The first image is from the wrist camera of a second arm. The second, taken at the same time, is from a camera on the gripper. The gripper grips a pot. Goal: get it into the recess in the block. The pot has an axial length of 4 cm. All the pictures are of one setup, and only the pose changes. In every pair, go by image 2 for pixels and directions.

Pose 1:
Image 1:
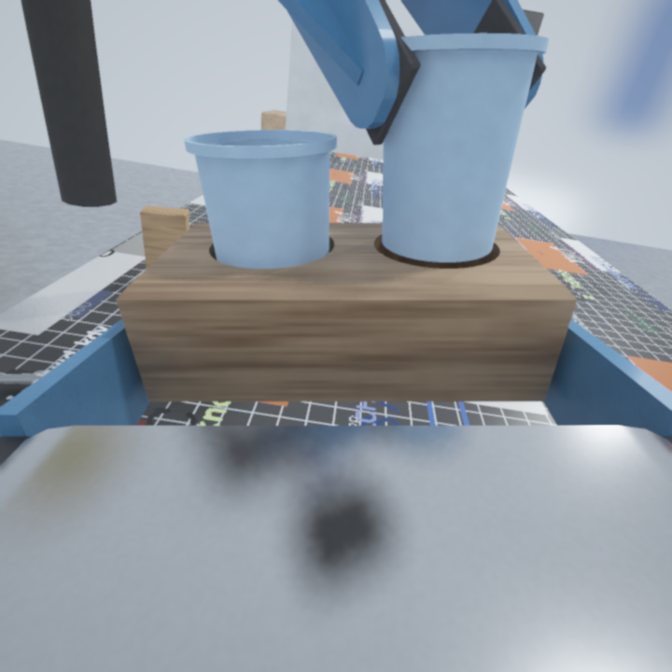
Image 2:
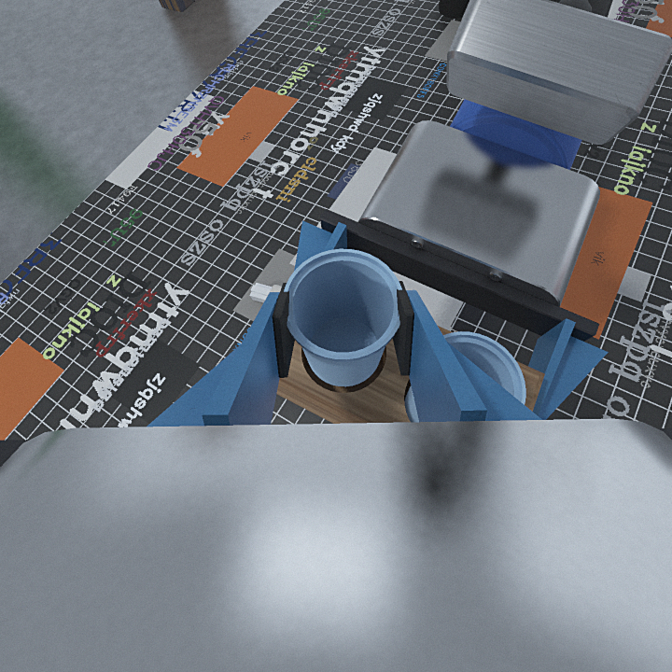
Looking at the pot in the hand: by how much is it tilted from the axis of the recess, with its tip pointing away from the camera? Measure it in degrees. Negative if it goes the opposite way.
0

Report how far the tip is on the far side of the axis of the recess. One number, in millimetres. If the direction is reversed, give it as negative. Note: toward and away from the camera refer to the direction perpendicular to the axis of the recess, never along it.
0.0
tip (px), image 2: (343, 350)
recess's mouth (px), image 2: (343, 350)
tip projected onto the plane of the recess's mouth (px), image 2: (343, 350)
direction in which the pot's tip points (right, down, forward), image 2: [0.00, 0.37, 0.93]
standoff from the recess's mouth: 0.7 mm

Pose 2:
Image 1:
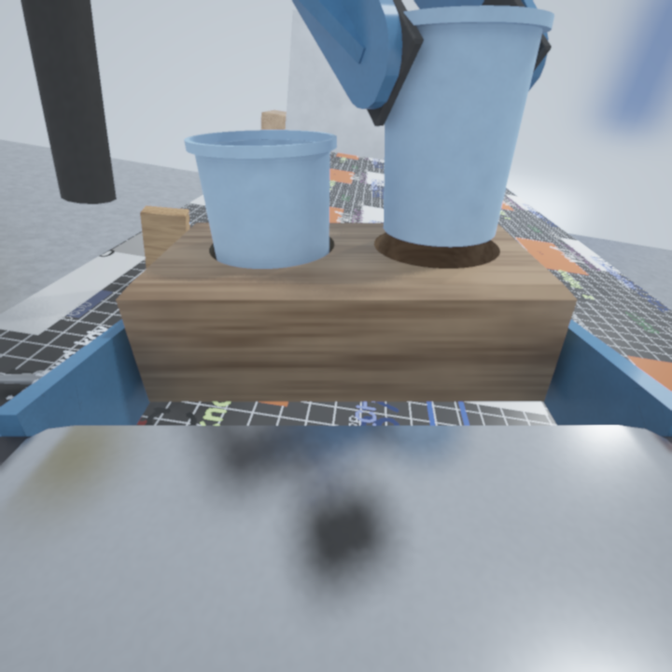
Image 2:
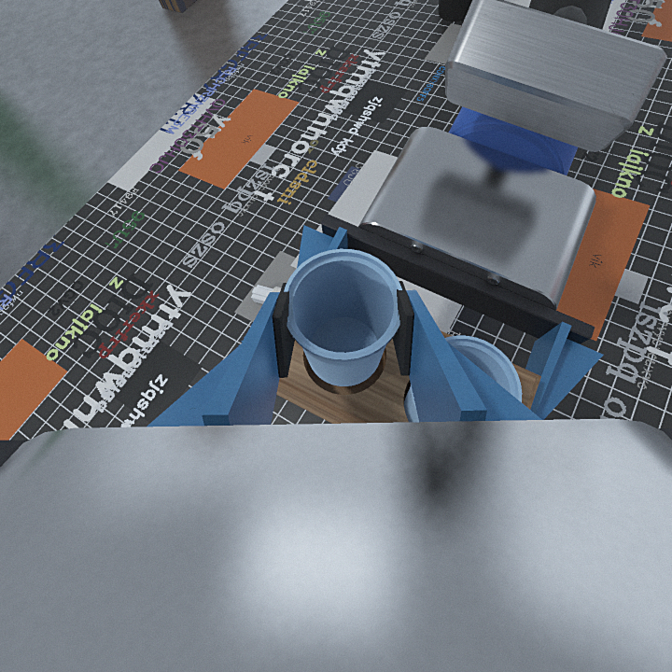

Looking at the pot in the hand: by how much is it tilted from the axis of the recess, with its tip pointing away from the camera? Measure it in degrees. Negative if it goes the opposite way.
0

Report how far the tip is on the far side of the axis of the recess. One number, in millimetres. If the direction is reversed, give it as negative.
0.0
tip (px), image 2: (344, 349)
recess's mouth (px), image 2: (344, 353)
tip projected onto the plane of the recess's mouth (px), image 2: (344, 353)
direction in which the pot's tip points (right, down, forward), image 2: [0.00, 0.37, 0.93]
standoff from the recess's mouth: 4.1 mm

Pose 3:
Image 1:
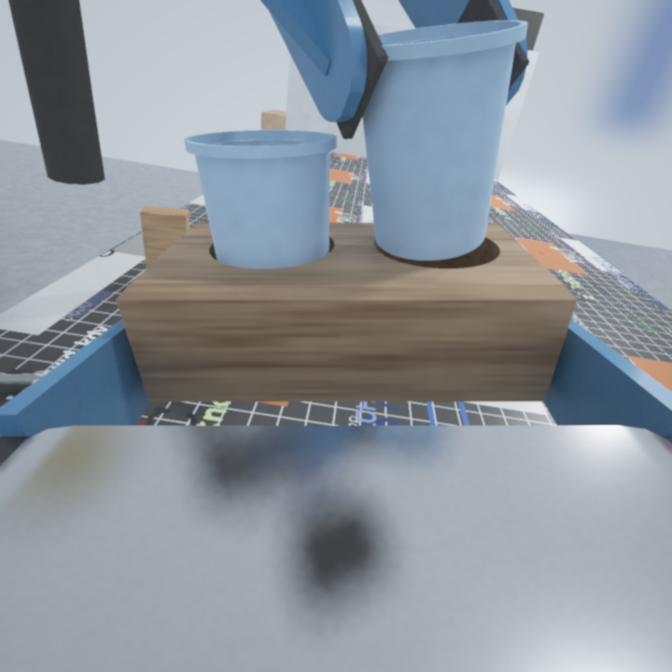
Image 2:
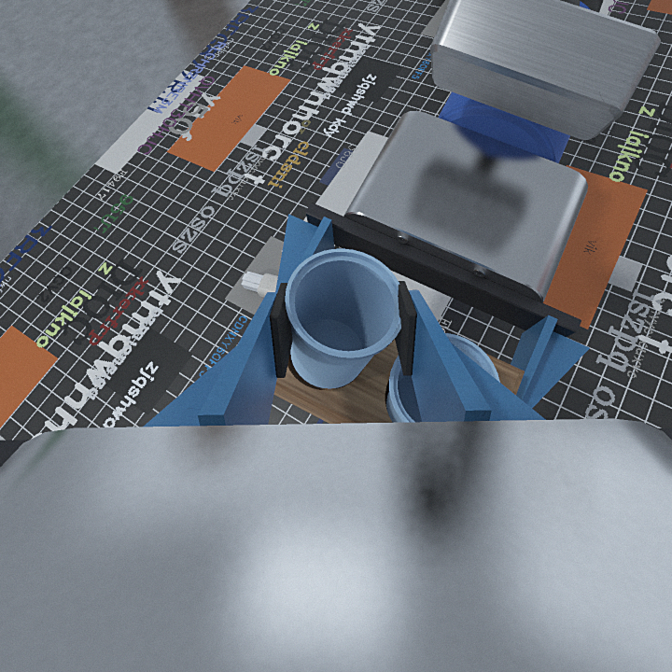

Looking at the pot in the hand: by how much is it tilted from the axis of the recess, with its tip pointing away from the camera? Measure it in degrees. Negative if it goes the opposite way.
-3

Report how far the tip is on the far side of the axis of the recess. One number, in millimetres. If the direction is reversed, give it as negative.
-2.1
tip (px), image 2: (328, 352)
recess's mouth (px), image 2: (326, 348)
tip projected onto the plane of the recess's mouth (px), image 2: (328, 353)
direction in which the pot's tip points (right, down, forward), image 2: [-0.16, 0.39, 0.91]
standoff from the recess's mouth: 2.5 mm

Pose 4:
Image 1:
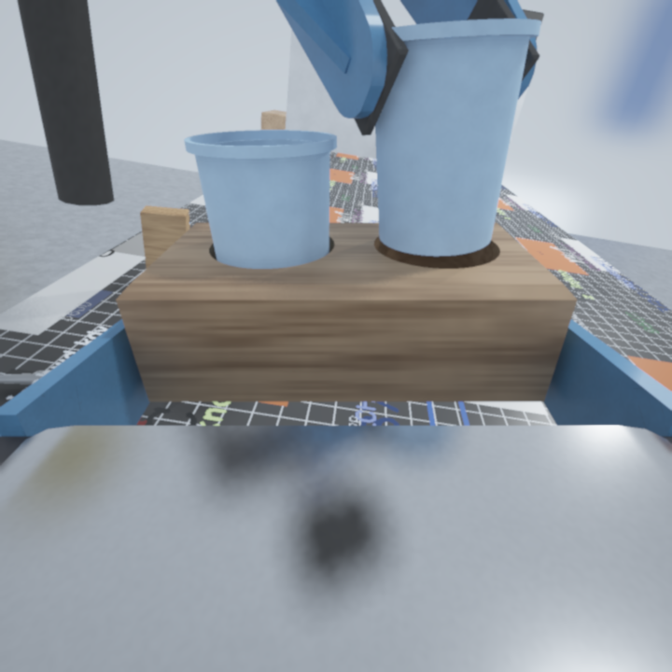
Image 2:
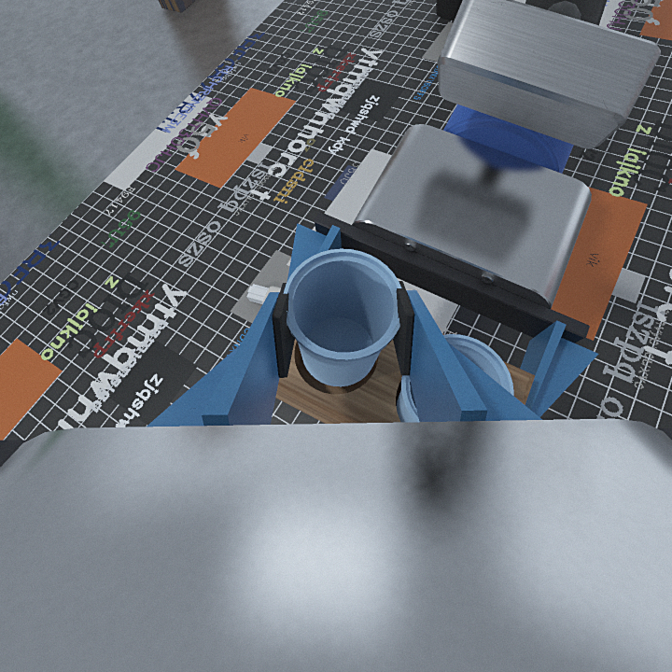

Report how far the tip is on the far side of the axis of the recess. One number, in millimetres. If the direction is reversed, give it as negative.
0.0
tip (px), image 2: (339, 350)
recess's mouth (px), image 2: (336, 352)
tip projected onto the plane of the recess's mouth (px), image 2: (339, 352)
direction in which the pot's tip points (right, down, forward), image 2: [-0.05, 0.37, 0.93]
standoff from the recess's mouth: 2.6 mm
